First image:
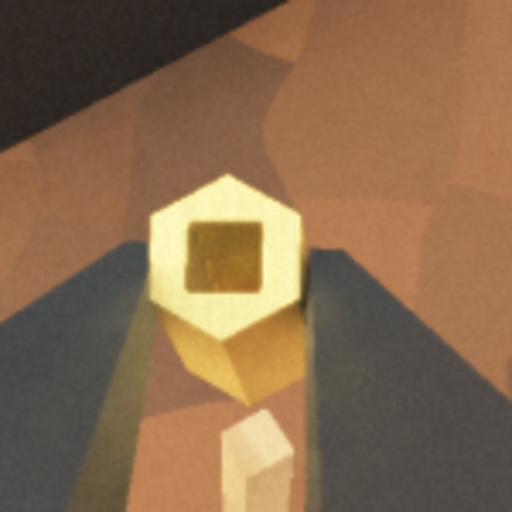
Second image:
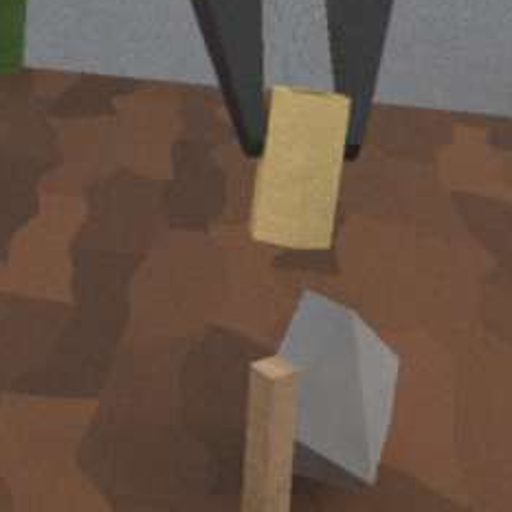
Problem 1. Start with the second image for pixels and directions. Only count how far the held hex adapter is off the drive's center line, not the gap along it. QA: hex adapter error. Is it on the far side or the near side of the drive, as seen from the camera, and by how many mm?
Near side, 2 mm

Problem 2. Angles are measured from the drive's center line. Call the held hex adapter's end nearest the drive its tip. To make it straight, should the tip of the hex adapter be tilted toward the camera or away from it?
The tip should be tilted 11° away from the camera.

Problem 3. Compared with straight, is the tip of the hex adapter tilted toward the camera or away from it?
The tip is tilted 11° toward the camera.

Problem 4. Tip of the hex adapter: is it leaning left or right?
Left.

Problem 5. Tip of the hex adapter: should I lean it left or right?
Right.

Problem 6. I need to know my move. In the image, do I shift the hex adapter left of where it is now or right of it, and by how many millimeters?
Left of it, 1 mm
